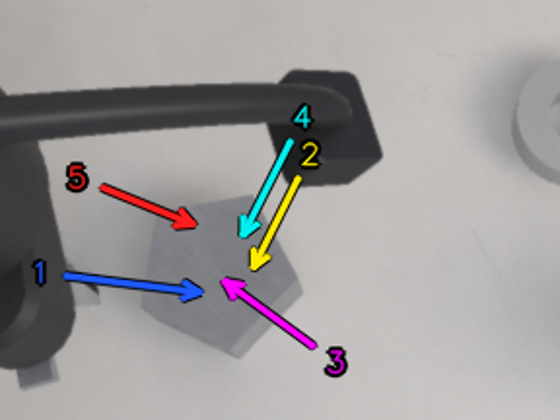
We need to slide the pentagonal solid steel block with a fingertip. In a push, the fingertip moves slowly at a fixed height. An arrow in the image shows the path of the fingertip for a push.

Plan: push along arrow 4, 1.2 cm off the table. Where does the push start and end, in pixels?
From (290, 141) to (243, 234)

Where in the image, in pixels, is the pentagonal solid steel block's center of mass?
(221, 276)

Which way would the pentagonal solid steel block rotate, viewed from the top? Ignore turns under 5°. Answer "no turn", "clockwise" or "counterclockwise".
no turn
